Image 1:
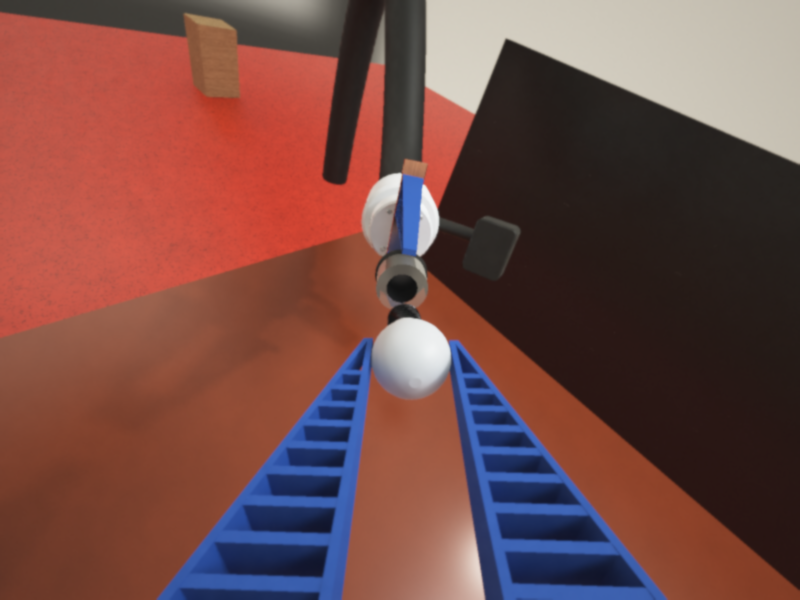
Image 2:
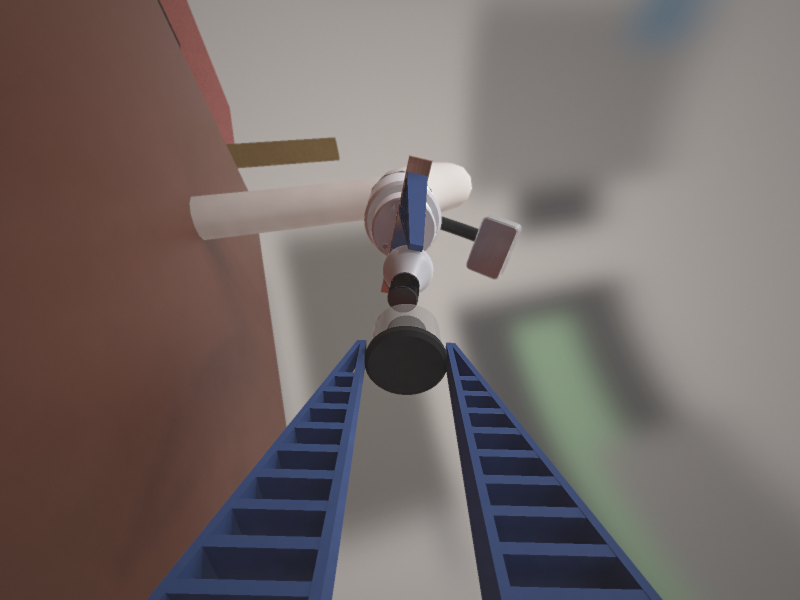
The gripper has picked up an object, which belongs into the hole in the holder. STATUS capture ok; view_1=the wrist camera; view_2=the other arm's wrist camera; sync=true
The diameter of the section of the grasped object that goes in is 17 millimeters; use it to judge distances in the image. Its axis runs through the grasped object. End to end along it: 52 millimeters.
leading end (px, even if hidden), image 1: (403, 317)
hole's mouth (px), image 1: (402, 288)
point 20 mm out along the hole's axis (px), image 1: (403, 304)
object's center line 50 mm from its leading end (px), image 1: (414, 378)
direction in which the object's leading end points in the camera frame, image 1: [-0.07, -0.40, 0.92]
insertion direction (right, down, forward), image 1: [-0.02, -0.45, 0.89]
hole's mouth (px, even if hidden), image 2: (406, 332)
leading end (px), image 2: (402, 300)
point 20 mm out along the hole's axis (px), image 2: (407, 310)
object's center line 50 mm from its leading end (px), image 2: (409, 261)
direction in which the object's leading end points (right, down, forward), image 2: [-0.10, 0.51, -0.85]
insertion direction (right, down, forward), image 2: [-0.03, 0.48, -0.87]
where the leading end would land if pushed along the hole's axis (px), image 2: (400, 331)
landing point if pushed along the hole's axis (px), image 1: (402, 293)
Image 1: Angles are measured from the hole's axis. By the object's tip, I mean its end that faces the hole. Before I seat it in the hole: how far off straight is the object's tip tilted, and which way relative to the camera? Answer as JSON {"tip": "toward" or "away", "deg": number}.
{"tip": "away", "deg": 3}
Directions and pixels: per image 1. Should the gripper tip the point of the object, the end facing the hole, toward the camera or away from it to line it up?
Toward the camera
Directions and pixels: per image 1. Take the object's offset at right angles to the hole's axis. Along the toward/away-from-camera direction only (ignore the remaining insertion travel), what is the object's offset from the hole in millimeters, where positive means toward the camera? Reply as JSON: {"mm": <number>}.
{"mm": -2.7}
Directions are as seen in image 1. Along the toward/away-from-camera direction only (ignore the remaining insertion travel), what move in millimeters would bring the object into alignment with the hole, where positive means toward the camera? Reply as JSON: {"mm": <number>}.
{"mm": 2.7}
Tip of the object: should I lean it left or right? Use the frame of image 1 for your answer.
Right.
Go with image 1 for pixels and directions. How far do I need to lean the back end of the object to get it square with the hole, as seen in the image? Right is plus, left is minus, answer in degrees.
-3°
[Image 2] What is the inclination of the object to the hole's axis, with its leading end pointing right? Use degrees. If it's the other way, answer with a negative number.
-4
